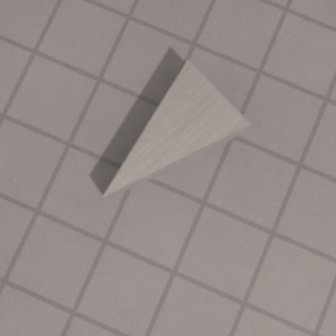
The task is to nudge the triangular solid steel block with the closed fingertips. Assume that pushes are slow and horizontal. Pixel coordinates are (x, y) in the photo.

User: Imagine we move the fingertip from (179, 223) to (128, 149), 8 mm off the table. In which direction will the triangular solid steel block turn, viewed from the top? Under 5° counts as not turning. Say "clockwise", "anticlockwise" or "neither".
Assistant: clockwise
